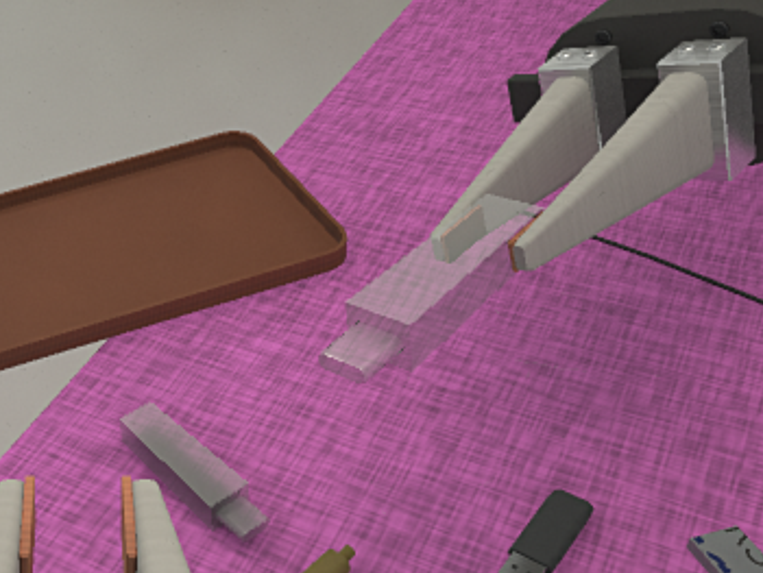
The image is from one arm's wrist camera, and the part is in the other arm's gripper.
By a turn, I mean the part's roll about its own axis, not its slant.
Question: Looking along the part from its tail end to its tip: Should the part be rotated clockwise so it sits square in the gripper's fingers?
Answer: yes
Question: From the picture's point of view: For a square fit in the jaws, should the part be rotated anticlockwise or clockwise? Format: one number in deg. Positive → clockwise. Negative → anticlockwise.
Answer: -11.2
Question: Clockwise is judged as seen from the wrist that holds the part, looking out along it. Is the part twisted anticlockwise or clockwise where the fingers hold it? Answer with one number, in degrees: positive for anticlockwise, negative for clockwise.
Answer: 11.2
